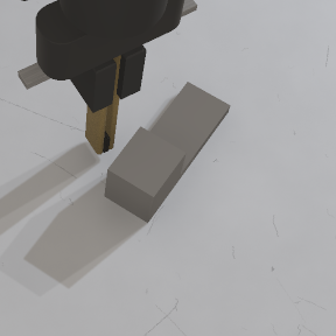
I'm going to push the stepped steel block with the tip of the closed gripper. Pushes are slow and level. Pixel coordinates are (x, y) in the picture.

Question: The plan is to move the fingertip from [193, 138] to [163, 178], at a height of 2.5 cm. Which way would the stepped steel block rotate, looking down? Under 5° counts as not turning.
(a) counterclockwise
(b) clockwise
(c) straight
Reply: b

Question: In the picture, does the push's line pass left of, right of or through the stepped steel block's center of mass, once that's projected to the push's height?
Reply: Right of it

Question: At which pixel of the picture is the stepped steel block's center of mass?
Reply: [155, 161]

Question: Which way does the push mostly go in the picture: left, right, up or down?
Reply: down
